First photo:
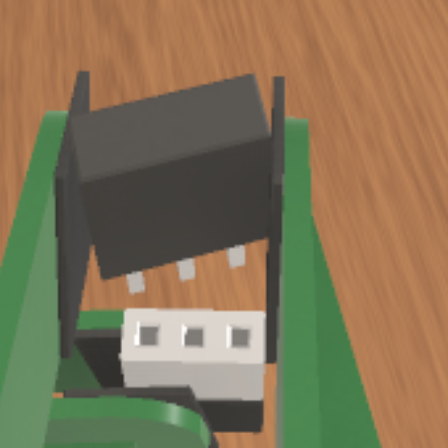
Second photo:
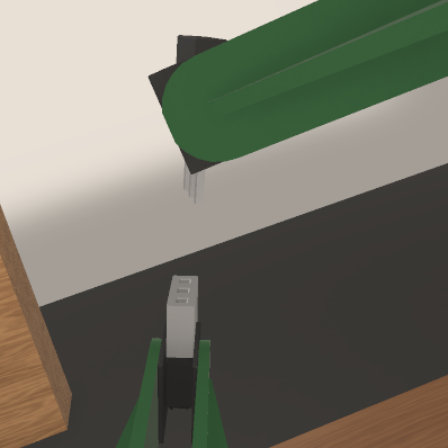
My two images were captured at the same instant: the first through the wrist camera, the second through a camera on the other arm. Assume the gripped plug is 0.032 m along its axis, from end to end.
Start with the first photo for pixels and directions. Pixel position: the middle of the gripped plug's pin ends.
x=186, y=271
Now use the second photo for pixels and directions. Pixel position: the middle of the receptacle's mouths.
x=183, y=290
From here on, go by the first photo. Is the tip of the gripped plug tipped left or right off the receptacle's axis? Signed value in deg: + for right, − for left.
1
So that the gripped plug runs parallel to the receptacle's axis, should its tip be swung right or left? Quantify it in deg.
1° left
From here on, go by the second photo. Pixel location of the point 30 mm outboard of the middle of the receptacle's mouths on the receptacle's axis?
x=185, y=151
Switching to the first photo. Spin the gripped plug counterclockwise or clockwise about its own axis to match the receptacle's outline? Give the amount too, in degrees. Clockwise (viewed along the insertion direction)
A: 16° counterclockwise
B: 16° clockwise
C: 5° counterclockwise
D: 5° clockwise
B
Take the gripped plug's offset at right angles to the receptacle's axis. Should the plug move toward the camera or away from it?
away
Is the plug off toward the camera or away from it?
toward
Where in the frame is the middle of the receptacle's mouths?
x=193, y=335
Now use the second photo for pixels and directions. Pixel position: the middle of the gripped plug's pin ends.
x=192, y=196
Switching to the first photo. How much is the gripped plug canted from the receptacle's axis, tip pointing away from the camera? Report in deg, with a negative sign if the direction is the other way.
2
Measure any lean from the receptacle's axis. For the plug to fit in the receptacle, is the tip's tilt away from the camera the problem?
Yes
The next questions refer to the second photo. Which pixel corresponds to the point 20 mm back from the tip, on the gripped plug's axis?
x=198, y=98
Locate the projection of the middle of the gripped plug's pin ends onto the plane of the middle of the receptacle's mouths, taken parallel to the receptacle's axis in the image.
x=191, y=290
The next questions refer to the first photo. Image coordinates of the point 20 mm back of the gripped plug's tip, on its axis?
x=176, y=185
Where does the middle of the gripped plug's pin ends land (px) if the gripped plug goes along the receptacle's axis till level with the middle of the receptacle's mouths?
x=191, y=350
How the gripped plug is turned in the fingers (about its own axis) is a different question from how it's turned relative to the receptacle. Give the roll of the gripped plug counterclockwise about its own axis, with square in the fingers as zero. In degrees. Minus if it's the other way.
16
